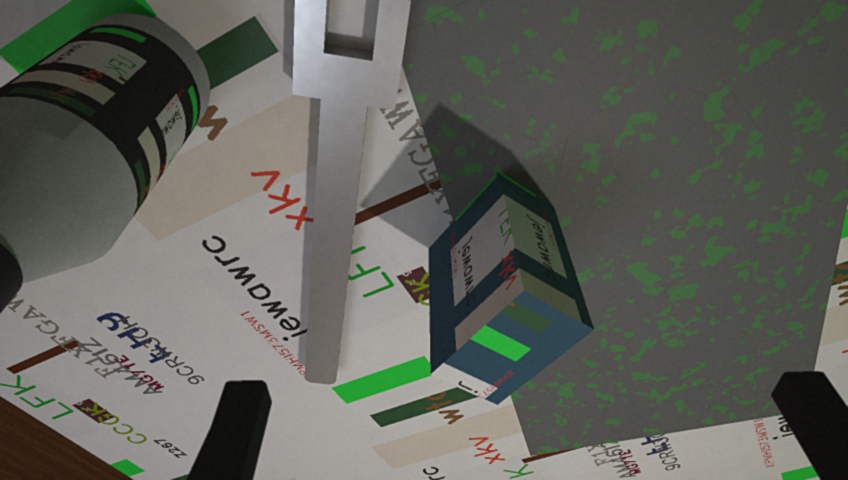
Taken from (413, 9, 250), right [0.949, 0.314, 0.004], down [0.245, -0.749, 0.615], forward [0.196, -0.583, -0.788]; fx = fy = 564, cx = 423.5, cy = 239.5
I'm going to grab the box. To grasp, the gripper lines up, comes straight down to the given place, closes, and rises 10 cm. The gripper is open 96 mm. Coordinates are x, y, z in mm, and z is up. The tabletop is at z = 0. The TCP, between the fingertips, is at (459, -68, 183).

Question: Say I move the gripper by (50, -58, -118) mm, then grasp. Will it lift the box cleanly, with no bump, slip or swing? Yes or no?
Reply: No

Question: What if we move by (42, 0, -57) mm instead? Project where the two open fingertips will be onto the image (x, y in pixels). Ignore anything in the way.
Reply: (460, 255) and (799, 249)

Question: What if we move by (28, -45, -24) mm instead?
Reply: (364, 434) and (706, 429)
